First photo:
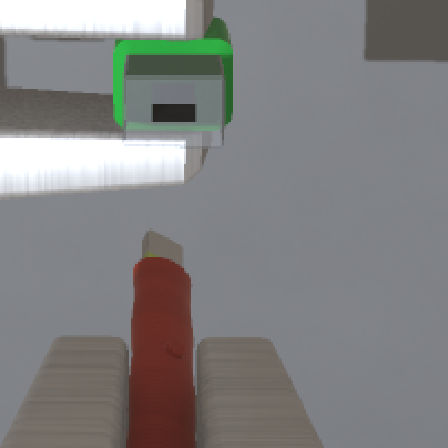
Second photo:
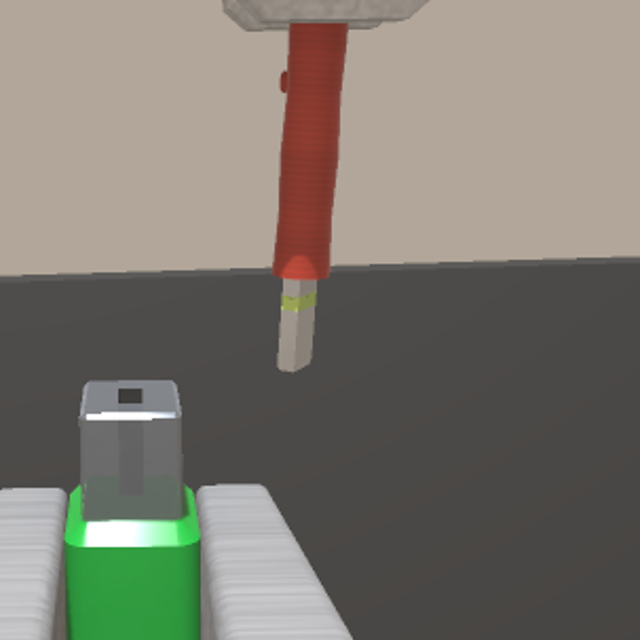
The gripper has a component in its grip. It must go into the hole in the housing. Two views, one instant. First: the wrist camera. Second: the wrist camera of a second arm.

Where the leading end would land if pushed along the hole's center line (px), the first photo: (162, 231)
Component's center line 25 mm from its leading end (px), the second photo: (314, 81)
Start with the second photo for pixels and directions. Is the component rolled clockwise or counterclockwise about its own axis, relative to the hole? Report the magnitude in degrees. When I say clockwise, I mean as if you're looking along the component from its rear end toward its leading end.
Clockwise, 29°
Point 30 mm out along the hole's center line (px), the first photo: (176, 219)
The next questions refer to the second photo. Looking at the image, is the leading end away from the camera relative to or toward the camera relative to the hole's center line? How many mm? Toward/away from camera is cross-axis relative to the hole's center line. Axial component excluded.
Toward, 0.2 mm
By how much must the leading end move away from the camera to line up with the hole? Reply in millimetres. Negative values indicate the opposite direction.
+0.2
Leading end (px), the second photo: (294, 366)
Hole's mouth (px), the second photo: (130, 395)
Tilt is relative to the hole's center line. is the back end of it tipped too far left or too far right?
right
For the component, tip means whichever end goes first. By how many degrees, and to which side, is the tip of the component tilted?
4° to the left
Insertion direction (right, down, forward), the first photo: [0.02, -0.24, 0.97]
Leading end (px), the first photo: (162, 241)
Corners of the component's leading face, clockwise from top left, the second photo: (279, 369), (294, 361), (309, 364), (293, 372)
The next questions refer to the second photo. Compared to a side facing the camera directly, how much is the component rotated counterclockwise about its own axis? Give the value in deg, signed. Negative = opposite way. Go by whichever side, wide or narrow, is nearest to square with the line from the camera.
-20
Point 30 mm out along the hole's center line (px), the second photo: (126, 56)
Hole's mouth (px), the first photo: (173, 112)
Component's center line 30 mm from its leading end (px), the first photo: (162, 403)
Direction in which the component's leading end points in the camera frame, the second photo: [-0.06, 0.99, 0.10]
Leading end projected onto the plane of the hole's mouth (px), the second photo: (294, 397)
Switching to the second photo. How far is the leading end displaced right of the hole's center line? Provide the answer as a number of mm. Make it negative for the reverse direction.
+14.5
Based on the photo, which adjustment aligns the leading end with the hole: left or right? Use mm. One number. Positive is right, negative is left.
-14.5
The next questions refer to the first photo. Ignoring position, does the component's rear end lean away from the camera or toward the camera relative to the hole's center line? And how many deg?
Away, 4°
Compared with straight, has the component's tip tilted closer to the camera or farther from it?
Closer to the camera.
